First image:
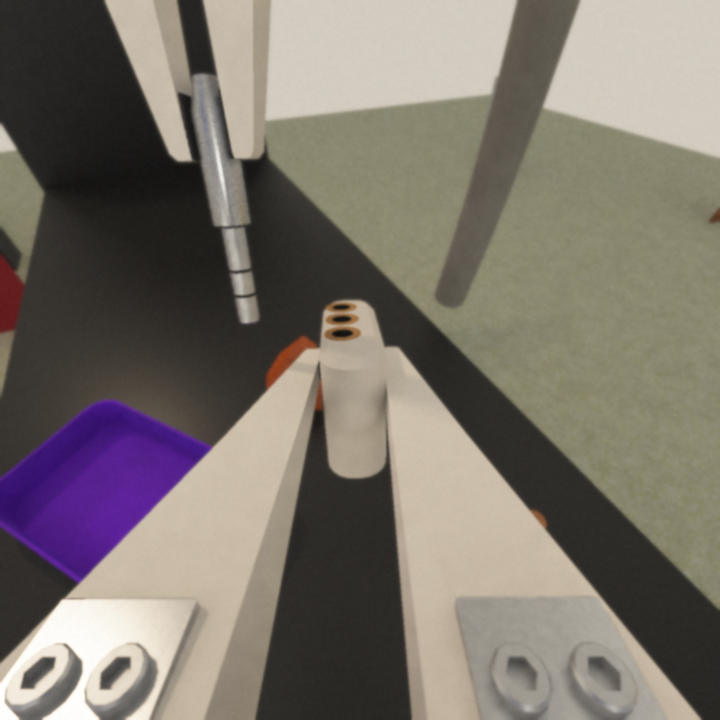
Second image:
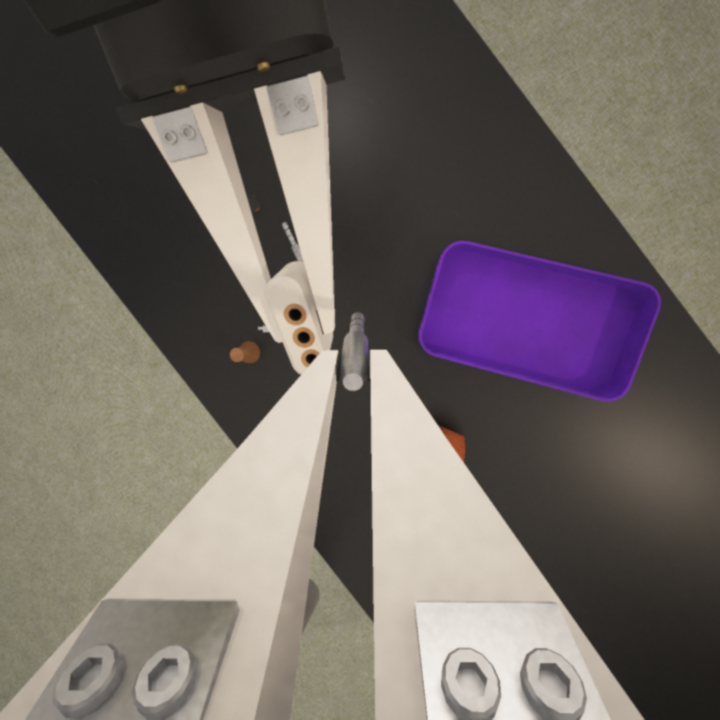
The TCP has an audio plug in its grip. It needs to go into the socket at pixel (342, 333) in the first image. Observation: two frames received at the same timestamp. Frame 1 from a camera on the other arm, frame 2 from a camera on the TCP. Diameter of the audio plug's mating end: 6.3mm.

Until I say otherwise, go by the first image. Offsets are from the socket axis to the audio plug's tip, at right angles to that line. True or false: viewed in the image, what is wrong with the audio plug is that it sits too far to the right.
False
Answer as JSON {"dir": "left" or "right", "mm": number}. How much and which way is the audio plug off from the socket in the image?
{"dir": "left", "mm": 28.2}
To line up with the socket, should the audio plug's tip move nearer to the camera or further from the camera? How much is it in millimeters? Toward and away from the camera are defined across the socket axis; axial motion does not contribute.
13.5 mm nearer
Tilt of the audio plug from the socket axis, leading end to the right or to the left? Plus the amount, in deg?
0°
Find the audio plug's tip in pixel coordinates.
[250, 322]
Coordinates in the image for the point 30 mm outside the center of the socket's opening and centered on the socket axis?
[336, 230]
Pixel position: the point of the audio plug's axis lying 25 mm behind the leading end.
[235, 242]
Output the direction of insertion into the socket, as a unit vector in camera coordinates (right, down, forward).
[0.03, 0.89, 0.45]
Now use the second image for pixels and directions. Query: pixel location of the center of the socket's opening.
[295, 314]
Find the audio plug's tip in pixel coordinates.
[357, 317]
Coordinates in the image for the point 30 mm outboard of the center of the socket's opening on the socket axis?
[281, 338]
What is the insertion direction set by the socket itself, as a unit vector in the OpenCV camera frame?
[0.02, -0.44, 0.90]
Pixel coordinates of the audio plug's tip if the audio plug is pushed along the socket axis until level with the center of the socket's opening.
[358, 316]
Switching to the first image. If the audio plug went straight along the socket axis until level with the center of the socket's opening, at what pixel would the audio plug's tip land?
[251, 327]
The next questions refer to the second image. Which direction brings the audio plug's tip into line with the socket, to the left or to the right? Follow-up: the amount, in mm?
29.7 mm left
